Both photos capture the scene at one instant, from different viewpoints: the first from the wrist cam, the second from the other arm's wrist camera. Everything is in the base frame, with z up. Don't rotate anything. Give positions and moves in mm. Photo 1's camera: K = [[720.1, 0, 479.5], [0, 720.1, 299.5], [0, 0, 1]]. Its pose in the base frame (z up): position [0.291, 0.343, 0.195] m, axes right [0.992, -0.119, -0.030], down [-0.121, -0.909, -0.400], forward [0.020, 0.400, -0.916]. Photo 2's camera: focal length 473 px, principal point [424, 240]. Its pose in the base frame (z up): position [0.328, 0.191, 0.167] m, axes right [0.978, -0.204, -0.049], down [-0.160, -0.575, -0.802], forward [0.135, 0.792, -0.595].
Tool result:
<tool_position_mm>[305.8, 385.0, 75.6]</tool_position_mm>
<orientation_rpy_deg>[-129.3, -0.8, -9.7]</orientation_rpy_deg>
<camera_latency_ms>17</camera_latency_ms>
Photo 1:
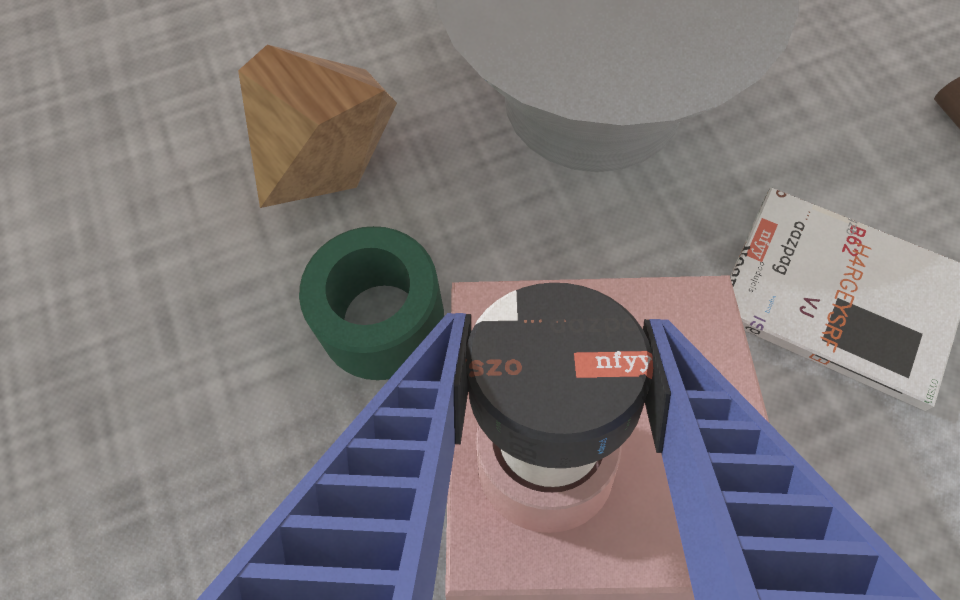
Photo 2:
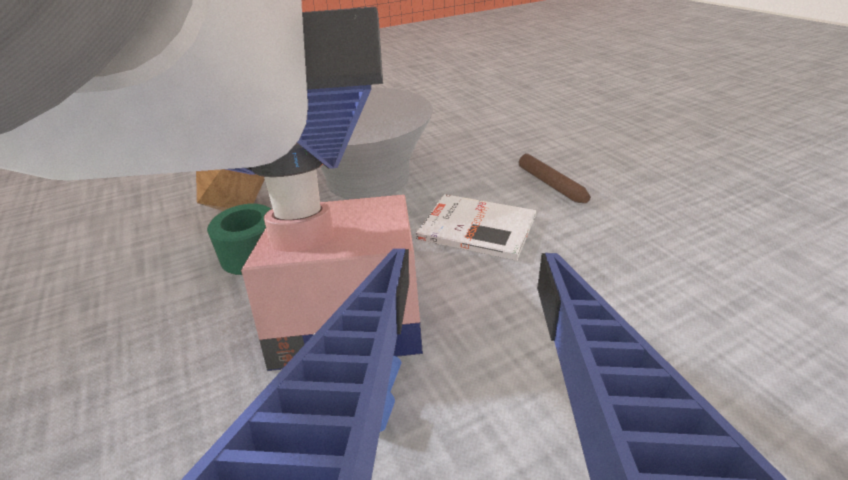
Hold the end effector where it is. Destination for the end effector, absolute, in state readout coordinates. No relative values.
[305.8, 385.0, 75.6]
